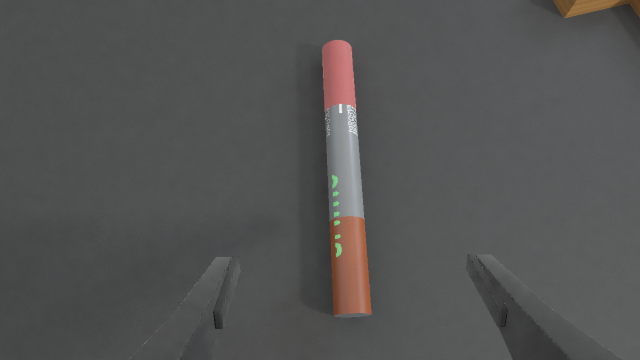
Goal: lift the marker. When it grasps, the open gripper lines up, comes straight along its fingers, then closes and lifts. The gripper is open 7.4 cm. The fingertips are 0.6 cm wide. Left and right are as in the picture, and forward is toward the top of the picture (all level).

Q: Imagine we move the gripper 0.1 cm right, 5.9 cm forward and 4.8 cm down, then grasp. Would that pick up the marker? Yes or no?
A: Yes

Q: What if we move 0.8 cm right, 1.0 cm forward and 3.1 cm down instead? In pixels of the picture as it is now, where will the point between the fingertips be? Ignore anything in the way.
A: (367, 253)

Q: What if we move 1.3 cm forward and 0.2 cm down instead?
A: (351, 226)

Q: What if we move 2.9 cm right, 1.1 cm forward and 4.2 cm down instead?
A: (415, 257)
